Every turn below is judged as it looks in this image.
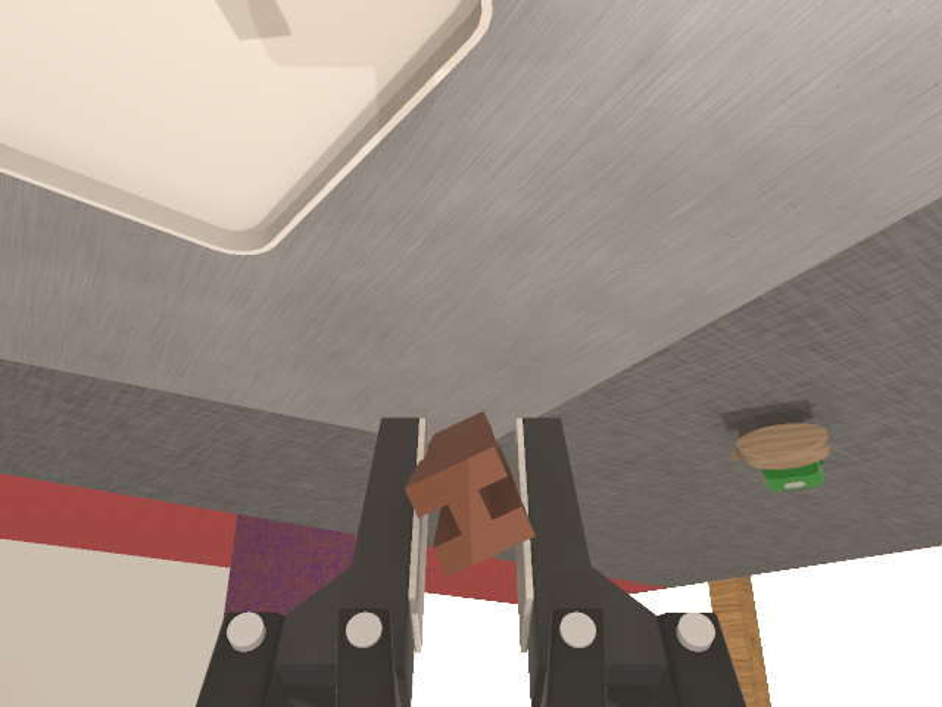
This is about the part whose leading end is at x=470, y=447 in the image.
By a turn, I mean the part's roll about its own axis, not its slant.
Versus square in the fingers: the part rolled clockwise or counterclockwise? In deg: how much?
25.1° counterclockwise

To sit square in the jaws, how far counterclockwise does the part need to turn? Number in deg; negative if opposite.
-25.1
